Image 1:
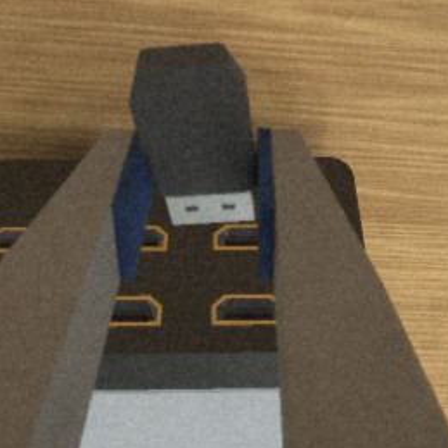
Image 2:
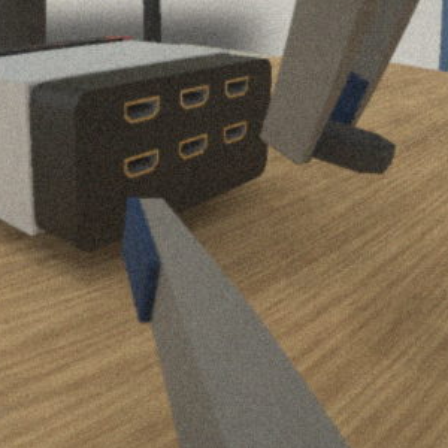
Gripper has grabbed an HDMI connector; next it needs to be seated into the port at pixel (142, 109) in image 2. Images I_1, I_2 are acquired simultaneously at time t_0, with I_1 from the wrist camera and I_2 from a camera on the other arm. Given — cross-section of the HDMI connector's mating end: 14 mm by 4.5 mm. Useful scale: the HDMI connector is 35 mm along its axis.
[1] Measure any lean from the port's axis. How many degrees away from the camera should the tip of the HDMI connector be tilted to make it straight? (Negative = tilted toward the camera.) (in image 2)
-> 7°
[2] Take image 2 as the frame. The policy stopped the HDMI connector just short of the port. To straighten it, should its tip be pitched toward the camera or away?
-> Its tip should be pitched away from the camera.
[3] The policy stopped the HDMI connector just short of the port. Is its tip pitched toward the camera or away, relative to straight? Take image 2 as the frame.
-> Its tip is pitched toward the camera.
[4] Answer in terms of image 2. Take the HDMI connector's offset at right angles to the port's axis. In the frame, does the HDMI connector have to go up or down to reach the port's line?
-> It has to go down in the frame.
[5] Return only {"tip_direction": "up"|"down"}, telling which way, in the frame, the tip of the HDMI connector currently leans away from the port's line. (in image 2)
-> {"tip_direction": "up"}
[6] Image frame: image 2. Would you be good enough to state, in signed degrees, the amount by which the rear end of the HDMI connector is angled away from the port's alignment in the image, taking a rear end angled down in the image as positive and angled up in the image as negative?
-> +4°
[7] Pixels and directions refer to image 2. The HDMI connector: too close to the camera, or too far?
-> Too far
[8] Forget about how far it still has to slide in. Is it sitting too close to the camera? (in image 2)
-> No
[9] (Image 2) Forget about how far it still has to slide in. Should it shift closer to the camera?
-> Yes
